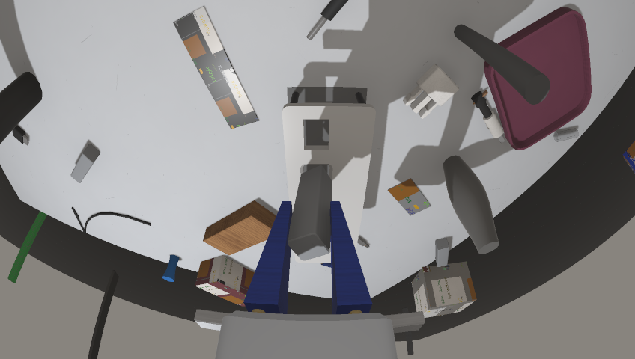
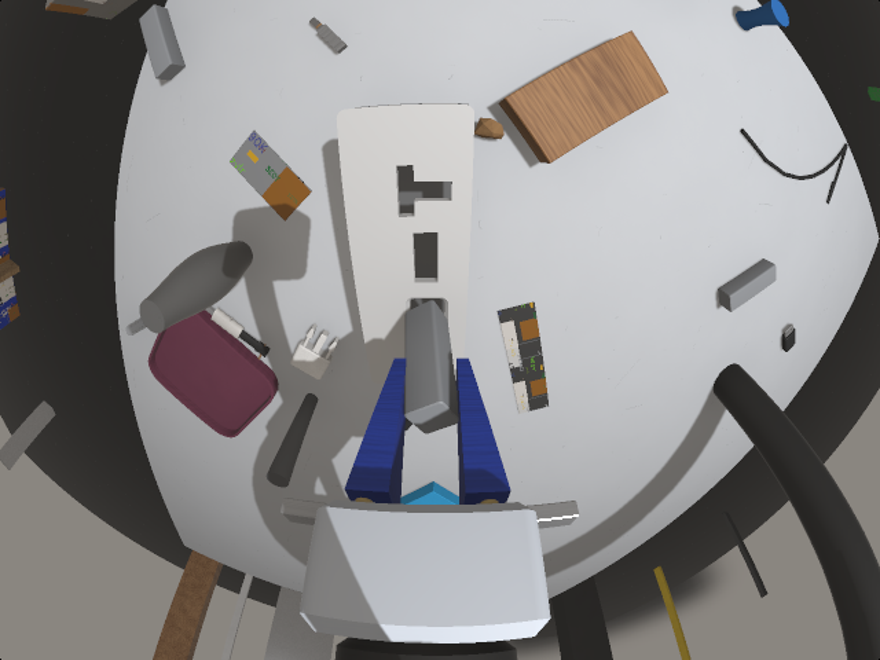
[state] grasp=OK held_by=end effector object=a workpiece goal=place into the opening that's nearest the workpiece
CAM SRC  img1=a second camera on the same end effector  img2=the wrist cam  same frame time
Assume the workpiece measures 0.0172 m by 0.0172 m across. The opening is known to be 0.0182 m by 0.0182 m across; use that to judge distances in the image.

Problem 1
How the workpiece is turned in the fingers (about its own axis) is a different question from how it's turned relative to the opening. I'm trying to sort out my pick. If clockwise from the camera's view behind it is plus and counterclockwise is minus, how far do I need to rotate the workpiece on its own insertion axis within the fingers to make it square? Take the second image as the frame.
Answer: 28°
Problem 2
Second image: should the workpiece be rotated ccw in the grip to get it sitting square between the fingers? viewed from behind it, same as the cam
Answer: no
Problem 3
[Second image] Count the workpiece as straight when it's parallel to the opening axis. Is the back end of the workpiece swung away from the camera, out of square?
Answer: Yes
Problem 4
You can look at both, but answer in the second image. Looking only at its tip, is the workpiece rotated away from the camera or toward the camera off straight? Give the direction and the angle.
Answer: Toward the camera, 3°
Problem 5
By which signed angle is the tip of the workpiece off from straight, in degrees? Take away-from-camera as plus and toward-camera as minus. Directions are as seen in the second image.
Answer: -3°
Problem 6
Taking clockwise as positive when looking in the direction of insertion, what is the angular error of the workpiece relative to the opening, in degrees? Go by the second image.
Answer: -29°
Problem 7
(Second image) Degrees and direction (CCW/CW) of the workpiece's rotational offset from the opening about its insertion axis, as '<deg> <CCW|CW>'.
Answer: 29 CCW
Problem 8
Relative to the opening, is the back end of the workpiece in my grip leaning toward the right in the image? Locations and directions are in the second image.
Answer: Yes
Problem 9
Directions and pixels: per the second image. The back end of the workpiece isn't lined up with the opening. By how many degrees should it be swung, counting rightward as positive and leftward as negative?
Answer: -4°
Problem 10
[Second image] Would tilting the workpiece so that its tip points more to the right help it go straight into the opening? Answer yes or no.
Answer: yes
